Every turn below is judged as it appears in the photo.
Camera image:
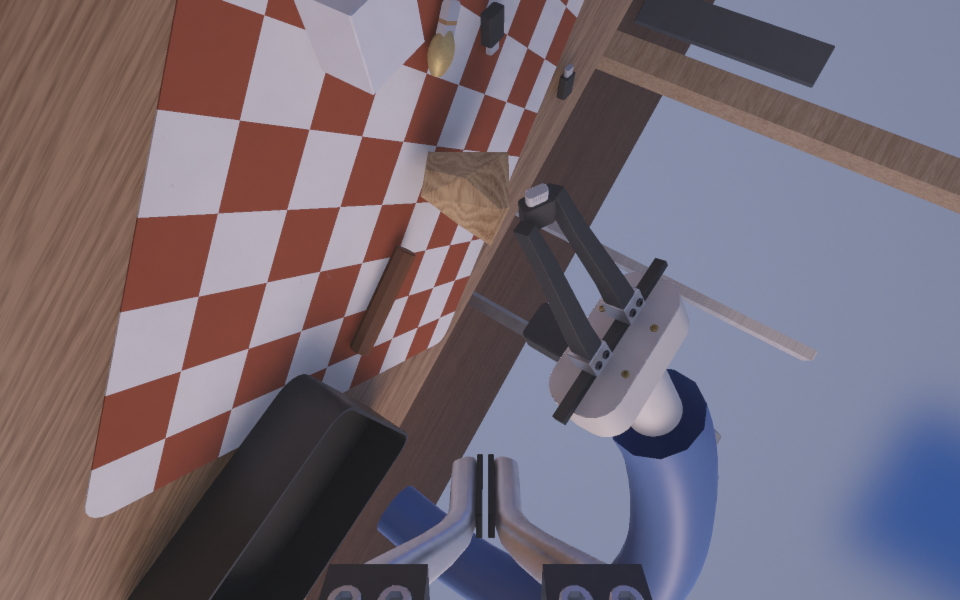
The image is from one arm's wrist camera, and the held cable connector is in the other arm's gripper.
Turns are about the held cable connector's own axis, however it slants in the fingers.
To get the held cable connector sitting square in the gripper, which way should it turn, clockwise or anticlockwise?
Anticlockwise
